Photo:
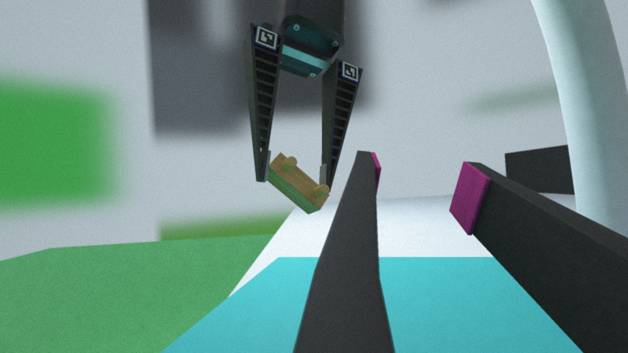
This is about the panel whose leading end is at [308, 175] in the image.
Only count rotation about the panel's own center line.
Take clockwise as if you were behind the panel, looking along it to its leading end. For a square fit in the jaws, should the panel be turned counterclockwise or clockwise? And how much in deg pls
clockwise, 31°
